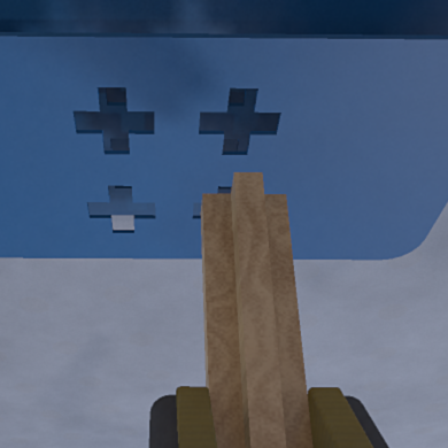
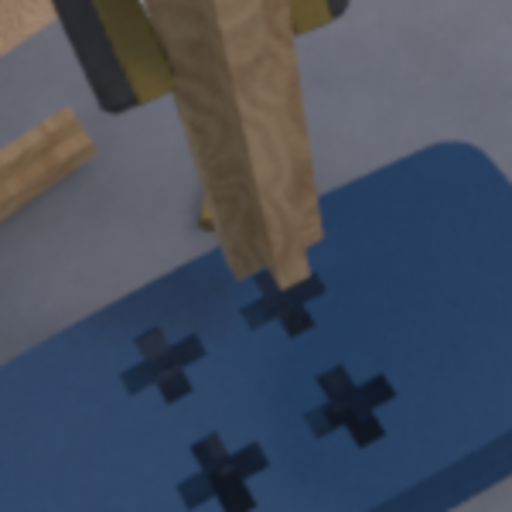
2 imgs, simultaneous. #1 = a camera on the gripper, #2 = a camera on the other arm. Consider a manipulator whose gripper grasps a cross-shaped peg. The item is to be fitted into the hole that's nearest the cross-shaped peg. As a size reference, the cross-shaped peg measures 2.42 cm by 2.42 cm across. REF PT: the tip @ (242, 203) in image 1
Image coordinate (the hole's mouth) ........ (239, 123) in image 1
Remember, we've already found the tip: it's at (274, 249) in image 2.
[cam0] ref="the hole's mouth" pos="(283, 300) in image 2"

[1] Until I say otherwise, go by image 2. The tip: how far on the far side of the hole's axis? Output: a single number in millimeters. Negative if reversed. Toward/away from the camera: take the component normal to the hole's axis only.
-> -2.8
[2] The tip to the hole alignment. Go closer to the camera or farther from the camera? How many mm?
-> 2.8 mm farther
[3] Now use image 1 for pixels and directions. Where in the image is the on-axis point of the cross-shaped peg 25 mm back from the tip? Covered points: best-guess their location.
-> (247, 273)
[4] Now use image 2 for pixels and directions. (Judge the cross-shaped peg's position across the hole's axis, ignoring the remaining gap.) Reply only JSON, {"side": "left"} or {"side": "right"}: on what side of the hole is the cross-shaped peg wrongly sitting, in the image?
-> {"side": "right"}
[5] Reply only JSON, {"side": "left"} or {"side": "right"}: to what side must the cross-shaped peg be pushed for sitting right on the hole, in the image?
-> {"side": "left"}
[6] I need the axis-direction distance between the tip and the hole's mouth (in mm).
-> 29.3
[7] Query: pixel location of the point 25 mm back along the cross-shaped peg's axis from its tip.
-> (259, 188)
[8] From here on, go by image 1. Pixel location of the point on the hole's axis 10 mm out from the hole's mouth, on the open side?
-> (240, 147)
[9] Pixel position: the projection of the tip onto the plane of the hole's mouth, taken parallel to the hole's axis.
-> (237, 131)
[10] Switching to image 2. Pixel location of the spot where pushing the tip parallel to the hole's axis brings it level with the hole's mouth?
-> (287, 307)
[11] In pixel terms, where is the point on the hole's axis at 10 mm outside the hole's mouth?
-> (278, 281)
